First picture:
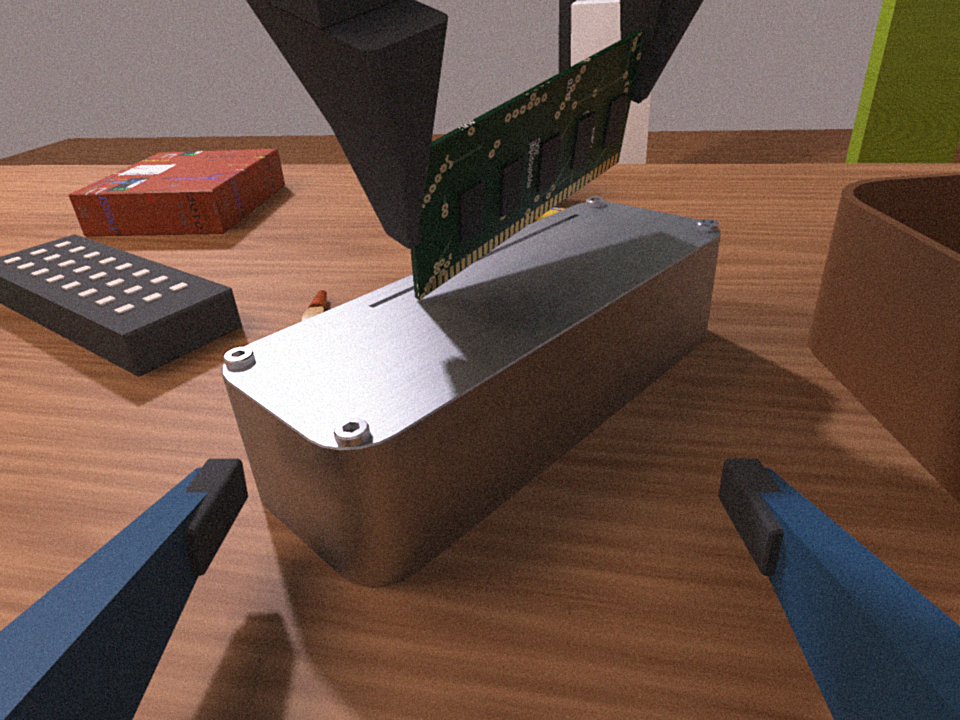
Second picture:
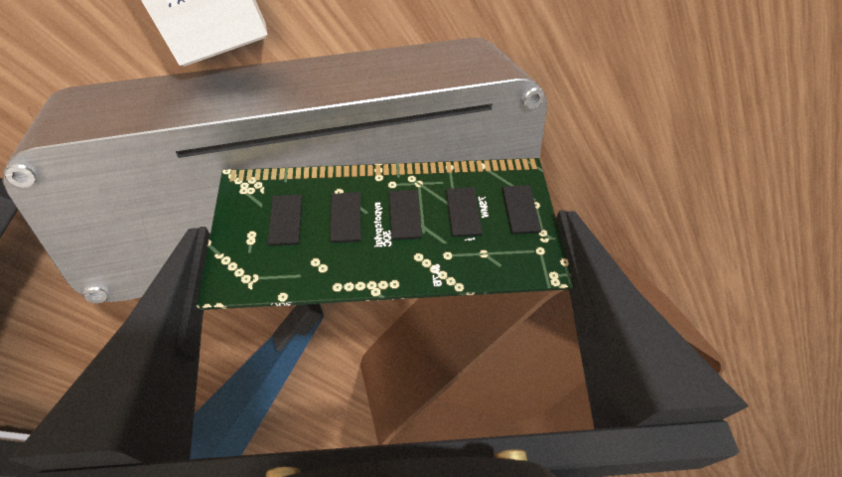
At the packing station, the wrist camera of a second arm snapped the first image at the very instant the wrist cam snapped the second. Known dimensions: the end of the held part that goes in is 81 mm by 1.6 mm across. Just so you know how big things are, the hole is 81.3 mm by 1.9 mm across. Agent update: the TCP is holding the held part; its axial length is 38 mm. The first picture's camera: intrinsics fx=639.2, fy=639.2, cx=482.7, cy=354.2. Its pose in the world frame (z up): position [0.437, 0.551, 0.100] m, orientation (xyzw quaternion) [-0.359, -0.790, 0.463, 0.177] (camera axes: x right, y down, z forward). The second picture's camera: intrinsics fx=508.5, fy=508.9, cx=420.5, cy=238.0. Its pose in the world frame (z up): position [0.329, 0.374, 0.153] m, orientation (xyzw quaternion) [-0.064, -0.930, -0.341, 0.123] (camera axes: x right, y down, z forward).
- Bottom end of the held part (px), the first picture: (527, 222)
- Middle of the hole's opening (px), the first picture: (488, 254)
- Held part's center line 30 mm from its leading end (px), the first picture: (536, 119)
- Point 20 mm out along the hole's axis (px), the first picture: (484, 181)
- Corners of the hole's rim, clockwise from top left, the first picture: (373, 303), (571, 215), (576, 216), (378, 305)
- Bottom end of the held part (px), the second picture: (384, 165)
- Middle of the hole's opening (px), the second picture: (343, 129)
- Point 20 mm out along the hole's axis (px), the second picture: (358, 169)
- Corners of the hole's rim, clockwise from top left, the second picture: (182, 150), (486, 104), (486, 110), (184, 157)
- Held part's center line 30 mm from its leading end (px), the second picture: (388, 265)
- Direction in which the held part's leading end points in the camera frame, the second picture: [-0.08, -0.83, 0.55]
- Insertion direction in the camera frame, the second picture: [-0.27, -0.62, 0.74]
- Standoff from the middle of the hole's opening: 8.1 mm
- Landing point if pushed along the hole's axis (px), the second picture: (377, 149)
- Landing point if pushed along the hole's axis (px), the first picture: (528, 251)
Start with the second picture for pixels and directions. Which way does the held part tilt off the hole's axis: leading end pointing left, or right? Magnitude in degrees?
Right, 15 degrees
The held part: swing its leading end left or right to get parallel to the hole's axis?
Left
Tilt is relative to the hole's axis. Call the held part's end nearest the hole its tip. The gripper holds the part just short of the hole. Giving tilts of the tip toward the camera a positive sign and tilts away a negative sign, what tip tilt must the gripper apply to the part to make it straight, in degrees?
-13°
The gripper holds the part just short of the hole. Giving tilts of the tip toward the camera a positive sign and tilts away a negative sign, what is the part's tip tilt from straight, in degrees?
+13°
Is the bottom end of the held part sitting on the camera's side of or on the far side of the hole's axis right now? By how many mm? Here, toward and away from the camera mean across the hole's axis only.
Far side, 9.2 mm
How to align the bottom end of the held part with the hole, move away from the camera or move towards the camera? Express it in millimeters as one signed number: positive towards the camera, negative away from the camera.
9.2
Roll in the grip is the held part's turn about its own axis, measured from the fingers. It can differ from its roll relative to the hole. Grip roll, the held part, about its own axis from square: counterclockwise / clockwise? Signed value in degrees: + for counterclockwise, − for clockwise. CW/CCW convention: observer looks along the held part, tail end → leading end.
0
